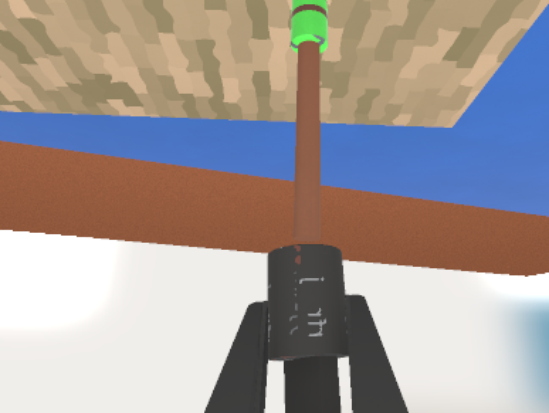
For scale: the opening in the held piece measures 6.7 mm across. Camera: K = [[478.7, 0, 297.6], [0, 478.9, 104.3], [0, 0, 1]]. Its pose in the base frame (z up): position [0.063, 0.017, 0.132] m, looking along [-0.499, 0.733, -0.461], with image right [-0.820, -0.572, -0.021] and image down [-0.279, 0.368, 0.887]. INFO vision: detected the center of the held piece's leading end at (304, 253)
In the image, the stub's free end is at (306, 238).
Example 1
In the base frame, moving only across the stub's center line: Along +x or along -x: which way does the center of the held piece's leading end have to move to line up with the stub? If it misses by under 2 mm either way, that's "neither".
neither
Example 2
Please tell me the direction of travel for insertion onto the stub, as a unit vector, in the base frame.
[0.00, 0.00, -1.00]
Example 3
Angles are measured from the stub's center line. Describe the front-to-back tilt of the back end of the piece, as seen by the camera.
Leaning toward the camera
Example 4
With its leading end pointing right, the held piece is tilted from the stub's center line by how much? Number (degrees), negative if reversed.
-4
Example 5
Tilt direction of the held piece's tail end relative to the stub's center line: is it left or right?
right
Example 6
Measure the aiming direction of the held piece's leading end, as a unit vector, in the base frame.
[0.01, 0.09, -1.00]
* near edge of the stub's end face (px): (306, 235)
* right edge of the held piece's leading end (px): (341, 251)
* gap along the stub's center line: 0.0030 m
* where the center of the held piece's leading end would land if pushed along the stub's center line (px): (304, 240)
